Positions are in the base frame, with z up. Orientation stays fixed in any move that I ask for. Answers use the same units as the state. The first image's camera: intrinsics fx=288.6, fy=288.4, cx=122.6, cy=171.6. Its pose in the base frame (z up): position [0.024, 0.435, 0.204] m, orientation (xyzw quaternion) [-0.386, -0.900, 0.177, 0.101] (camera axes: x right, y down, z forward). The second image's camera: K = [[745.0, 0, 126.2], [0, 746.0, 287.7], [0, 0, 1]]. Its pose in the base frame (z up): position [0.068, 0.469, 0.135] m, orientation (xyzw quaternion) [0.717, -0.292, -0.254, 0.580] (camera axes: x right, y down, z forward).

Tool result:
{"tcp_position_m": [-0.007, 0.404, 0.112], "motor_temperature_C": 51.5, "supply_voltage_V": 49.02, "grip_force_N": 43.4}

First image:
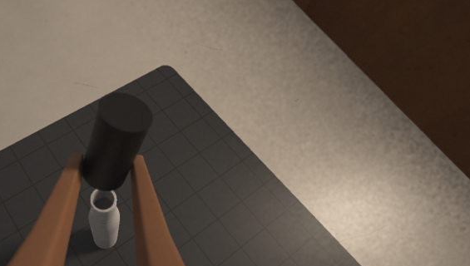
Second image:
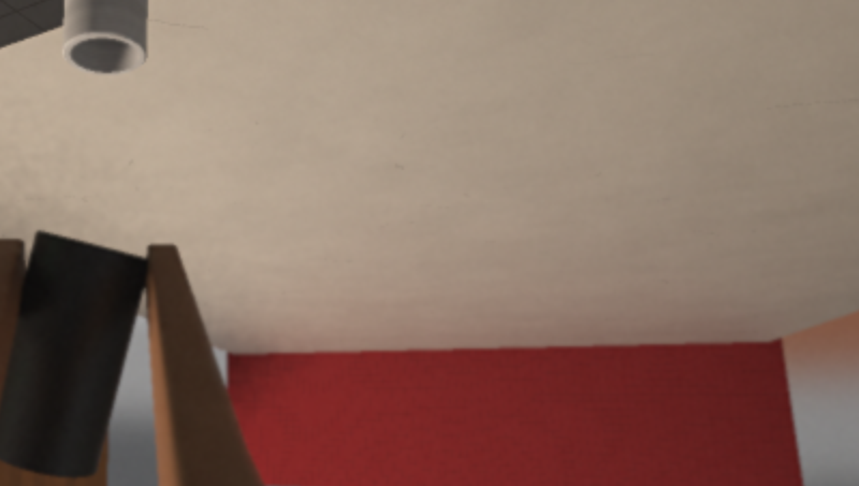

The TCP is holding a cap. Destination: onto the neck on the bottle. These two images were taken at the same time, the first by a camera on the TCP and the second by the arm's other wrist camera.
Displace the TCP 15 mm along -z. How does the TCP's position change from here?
[0.000, 0.000, -0.015]
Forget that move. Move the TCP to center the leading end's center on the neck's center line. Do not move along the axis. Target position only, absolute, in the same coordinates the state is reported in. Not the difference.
[-0.006, 0.404, 0.112]
